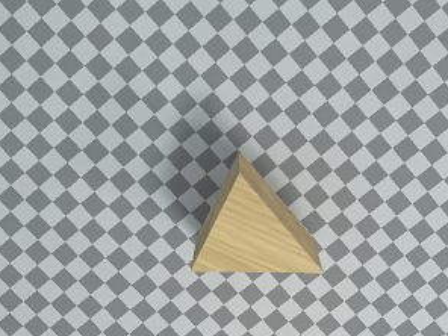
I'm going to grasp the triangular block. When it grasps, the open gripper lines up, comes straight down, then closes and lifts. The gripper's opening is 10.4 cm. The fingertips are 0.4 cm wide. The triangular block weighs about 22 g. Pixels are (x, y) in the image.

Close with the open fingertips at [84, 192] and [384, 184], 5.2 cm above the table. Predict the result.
The fingers miss it, and close on air.
